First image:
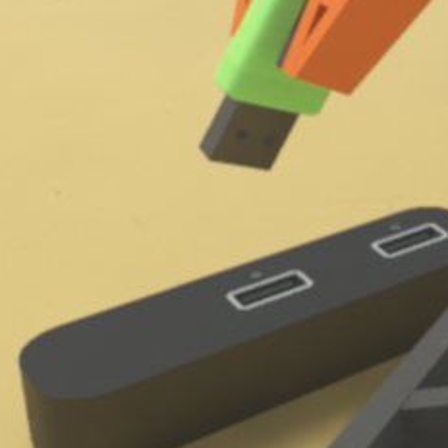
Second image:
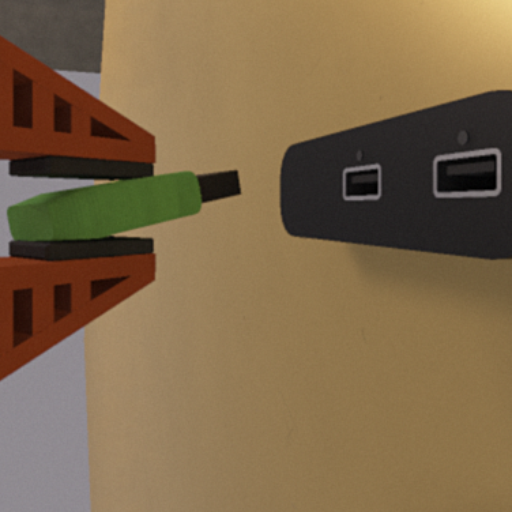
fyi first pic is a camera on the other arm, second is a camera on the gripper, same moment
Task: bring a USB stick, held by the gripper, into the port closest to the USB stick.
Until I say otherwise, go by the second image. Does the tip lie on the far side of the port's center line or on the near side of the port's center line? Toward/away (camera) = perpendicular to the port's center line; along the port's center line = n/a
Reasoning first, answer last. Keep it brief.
The second image: tip at (217, 184), port at (361, 183)
The first image: tip at (234, 159), port at (270, 289)
Let g be the gap along the axis, d the offset away from the second image's camera, and s the offset downward in the second image
s ≈ 0.6 mm
In the second image it looks 25.8 mm out along the axis: 0.86 g + 0.51 d = 25.8
In the first image it looks -4.3 mm across the axis (right is positive): -0.93 d + 0.38 s = -4.3
Solving: g = 27.1 mm, d = 4.9 mm
Answer: Far side
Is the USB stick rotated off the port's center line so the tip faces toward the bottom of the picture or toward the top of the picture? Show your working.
Tip at (217, 184)
30 mm back along its center line: (69, 214)
If it were straight, that would be at (44, 181)
The difference has a component of 29.8 px toward the bottom of the picture
At about 6.39 px/mm, that's 29.8 / 6.39 = 4.7 mm
Its back end leans asin(4.7 / 30) = 9° that way, so its tip points toward the top of the picture
Answer: Up
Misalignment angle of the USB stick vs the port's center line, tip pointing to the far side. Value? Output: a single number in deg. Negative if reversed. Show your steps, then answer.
If it were straight, the USB stick would be seen about 74° from end-on
It's seen about 47° from end-on
Its back end leans 74 - 47 = 27° to the near side, so its tip points to the far side
Answer: 27
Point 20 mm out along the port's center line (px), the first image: (263, 188)
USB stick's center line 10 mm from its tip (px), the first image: (261, 108)
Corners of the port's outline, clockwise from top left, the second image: (345, 172), (378, 168), (378, 195), (345, 196)
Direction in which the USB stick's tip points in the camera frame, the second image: [0.69, -0.18, 0.70]
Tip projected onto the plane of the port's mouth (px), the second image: (348, 186)
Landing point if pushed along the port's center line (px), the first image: (245, 300)
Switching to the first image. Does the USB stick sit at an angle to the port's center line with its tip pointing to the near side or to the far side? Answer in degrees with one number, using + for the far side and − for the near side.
-1
